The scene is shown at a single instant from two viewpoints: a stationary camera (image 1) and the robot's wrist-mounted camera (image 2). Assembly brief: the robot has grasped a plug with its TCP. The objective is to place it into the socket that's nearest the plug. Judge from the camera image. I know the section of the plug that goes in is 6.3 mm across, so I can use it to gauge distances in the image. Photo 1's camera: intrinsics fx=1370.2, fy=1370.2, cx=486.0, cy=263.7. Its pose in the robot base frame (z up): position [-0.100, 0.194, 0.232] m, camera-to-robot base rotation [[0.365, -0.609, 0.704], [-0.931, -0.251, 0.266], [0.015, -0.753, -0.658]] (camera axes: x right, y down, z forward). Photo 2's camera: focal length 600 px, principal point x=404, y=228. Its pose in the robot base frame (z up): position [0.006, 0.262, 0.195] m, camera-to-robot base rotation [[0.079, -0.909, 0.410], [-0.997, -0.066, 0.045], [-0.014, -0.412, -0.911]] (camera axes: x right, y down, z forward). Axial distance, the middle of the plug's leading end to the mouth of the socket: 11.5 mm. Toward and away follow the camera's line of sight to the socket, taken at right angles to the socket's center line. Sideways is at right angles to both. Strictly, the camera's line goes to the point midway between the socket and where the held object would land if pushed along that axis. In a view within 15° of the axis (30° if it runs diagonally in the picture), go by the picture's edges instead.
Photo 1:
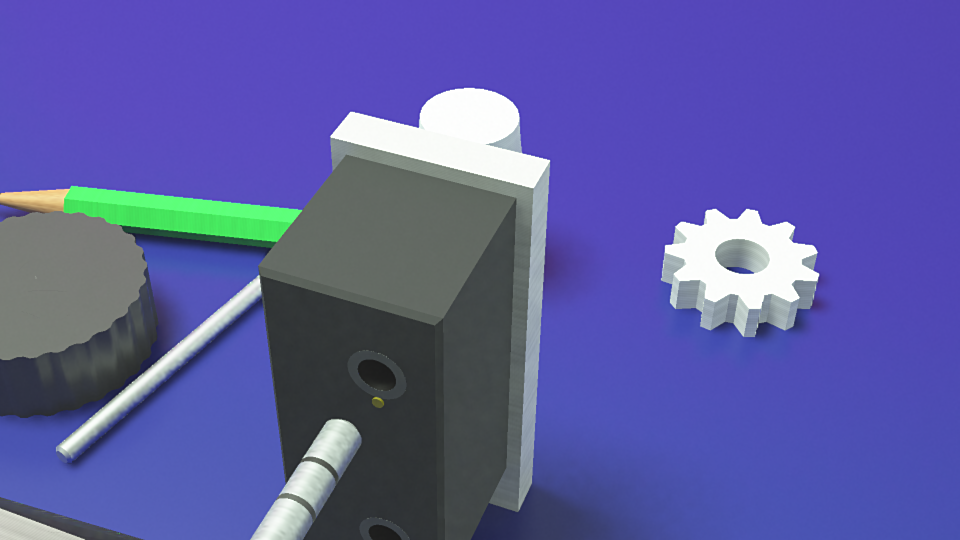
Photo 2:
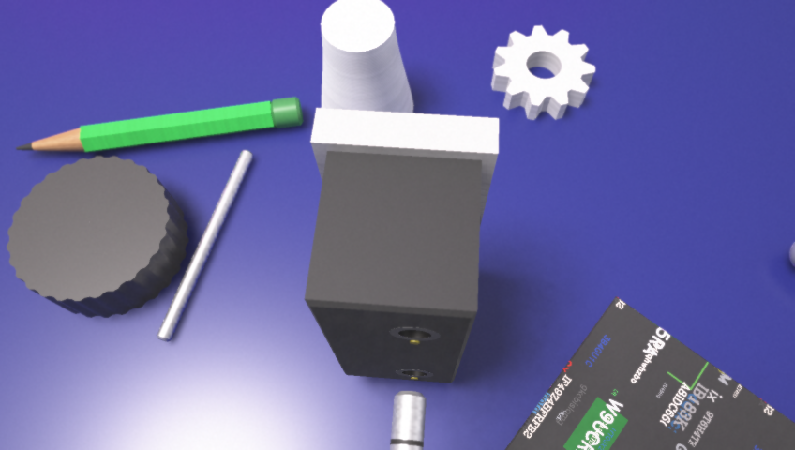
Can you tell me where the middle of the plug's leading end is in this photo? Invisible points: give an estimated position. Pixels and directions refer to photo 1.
x=345, y=430
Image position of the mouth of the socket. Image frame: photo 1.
x=376, y=375
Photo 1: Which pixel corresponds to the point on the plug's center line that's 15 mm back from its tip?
x=301, y=501
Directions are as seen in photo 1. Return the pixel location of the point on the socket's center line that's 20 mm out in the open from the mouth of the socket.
x=320, y=464
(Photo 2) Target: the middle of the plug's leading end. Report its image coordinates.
x=410, y=392
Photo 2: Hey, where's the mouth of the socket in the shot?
x=414, y=334
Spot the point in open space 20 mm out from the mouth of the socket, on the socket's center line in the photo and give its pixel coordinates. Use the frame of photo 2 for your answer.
x=407, y=437
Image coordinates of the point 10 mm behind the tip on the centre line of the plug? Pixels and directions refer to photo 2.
x=406, y=446
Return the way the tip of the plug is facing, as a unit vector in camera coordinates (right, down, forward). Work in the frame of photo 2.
[0.08, -0.91, 0.41]
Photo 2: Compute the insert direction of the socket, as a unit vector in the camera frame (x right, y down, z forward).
[0.08, -0.91, 0.41]
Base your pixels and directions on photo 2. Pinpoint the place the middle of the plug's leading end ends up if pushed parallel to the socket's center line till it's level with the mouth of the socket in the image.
x=414, y=335
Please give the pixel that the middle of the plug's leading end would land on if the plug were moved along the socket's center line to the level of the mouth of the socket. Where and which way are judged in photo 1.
x=377, y=380
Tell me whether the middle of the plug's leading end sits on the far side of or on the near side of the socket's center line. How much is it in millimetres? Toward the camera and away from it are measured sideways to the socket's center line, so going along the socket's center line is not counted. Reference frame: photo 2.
1 mm to the far side
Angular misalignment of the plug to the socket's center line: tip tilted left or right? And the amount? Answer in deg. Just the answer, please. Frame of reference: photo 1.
0°
